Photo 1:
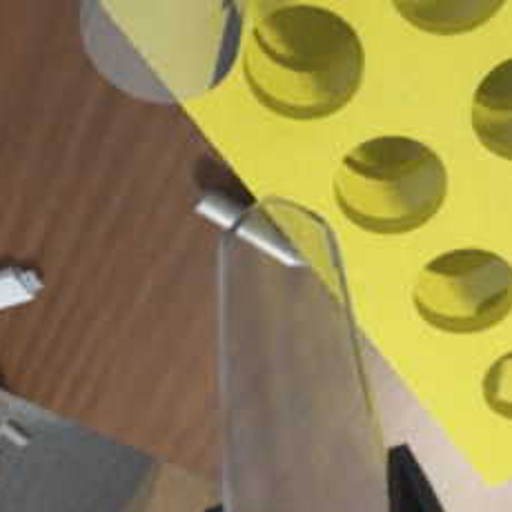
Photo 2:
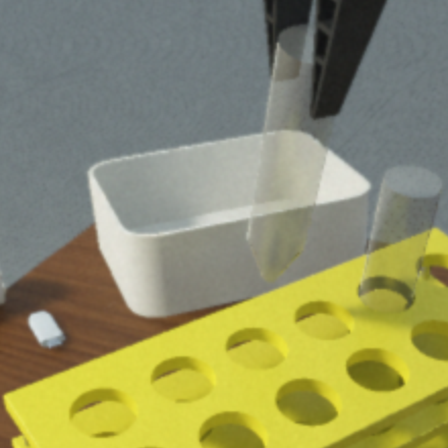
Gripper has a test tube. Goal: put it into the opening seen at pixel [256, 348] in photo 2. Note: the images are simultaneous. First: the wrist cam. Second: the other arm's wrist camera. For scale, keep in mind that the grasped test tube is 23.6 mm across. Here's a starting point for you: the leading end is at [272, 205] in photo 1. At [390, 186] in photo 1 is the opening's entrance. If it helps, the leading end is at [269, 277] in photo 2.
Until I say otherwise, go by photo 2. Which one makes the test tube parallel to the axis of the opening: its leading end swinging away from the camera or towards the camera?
Towards

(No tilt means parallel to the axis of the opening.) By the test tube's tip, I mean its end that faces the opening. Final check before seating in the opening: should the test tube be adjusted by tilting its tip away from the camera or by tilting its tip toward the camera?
It should be adjusted by tilting its tip 5.9° toward the camera.

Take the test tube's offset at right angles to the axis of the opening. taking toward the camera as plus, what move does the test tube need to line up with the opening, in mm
+26 mm

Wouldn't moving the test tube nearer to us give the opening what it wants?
Yes

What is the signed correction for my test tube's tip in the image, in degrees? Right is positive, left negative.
3.3°

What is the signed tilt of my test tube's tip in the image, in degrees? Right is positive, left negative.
-3.3°
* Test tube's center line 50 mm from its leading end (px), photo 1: [290, 345]
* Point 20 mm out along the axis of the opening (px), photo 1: [395, 234]
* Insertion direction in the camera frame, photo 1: [0.00, -0.56, 0.83]
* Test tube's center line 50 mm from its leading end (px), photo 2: [288, 179]
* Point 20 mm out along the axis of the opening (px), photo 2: [260, 310]
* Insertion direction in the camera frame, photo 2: [-0.05, 0.69, 0.72]
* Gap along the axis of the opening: 17 mm
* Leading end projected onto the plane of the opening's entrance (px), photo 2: [265, 307]
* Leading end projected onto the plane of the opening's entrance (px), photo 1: [276, 167]

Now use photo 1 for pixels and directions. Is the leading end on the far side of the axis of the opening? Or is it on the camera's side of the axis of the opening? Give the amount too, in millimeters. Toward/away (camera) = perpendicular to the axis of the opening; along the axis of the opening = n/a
Camera's side, 5 mm
